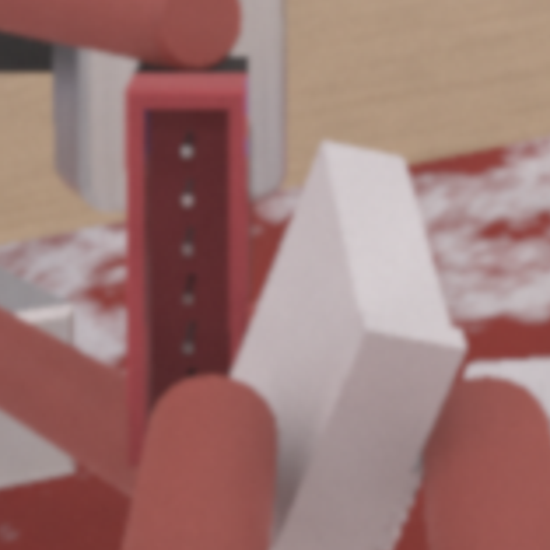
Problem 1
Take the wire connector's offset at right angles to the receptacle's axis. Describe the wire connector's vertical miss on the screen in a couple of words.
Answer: Too far up

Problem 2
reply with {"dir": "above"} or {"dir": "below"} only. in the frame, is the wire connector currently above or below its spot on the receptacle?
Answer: {"dir": "above"}

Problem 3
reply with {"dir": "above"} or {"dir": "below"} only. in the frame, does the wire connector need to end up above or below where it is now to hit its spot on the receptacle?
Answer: {"dir": "below"}

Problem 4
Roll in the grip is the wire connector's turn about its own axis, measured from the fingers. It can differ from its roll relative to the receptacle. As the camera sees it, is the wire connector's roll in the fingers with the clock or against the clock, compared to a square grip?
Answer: with the clock

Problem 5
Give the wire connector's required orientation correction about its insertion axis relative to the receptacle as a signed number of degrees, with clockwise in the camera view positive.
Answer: -17°

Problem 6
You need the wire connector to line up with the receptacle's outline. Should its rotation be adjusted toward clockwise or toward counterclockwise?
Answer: It should be adjusted toward counterclockwise.

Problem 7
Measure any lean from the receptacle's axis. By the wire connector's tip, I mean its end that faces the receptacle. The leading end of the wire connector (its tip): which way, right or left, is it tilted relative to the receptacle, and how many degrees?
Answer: Left, 5°

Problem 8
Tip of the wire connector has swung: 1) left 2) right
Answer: 1

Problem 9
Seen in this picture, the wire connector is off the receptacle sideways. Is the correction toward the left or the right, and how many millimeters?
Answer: Toward the left, 9.8 mm

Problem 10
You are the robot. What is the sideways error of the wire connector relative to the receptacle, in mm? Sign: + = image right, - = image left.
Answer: +9.8 mm

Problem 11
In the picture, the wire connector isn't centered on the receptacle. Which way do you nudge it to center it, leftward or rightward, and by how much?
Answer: Leftward, 9.8 mm

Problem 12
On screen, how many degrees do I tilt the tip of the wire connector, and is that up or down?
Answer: 25°, down

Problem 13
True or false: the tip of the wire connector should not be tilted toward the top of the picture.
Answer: True
